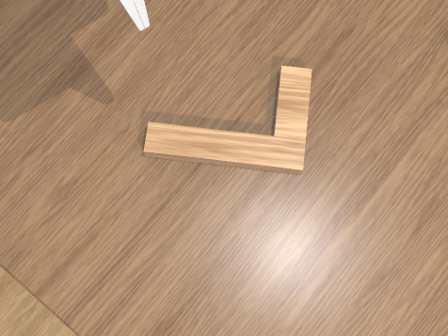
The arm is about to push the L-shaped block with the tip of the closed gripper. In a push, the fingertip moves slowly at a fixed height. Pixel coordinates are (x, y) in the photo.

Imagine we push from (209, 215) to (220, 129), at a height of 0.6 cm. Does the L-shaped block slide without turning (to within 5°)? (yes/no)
no
